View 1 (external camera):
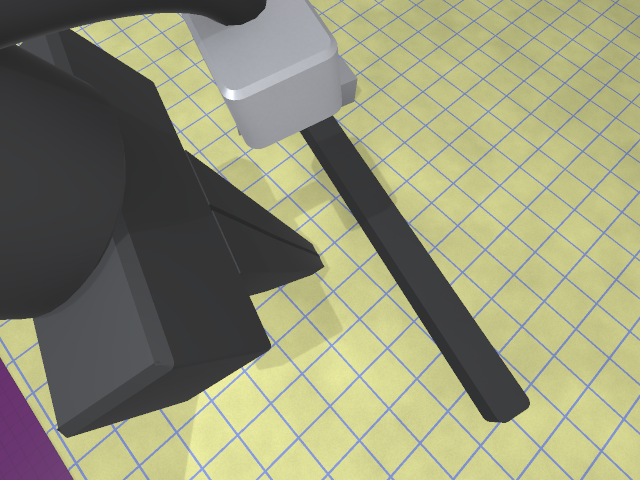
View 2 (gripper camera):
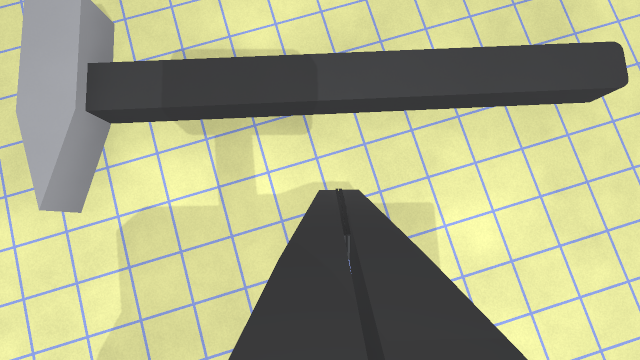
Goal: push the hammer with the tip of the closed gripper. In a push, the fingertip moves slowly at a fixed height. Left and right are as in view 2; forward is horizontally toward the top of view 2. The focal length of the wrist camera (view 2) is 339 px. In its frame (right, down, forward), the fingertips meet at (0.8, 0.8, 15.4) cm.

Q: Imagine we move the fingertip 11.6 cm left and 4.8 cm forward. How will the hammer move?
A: It slides along with almost no turn.

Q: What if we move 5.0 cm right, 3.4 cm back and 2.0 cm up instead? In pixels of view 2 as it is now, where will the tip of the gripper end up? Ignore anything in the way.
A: (473, 283)
